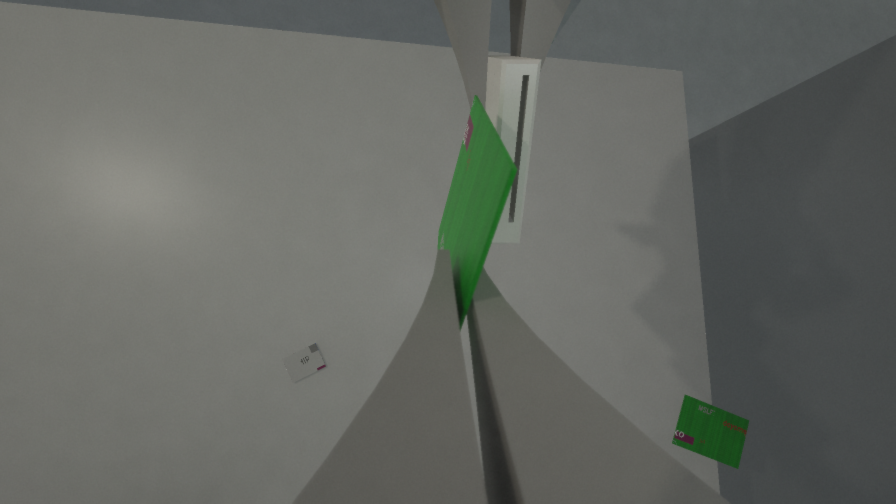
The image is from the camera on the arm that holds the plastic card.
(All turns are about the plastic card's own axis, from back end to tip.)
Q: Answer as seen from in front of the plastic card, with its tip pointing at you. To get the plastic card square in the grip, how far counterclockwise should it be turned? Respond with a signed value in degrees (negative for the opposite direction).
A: -14

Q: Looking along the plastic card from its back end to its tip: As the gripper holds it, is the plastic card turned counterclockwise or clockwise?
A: Clockwise
